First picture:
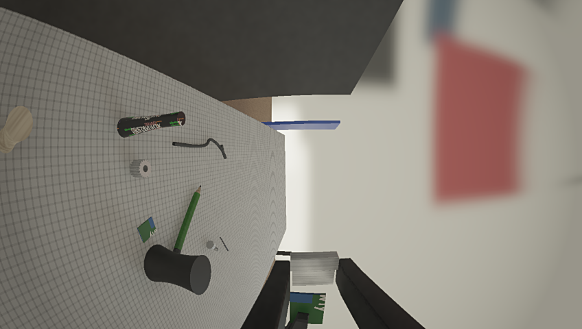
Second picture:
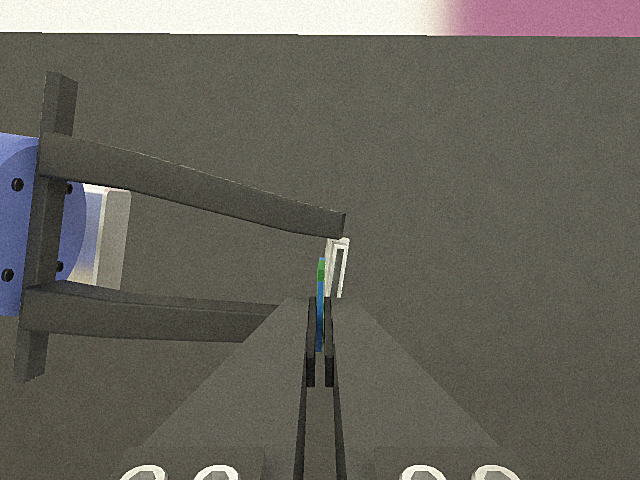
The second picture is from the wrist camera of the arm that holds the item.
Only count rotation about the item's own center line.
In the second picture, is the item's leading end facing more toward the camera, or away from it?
Away

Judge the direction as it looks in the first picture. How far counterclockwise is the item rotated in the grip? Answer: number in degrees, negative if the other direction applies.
2

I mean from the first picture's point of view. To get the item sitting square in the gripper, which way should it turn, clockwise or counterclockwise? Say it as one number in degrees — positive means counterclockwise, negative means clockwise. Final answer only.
-2
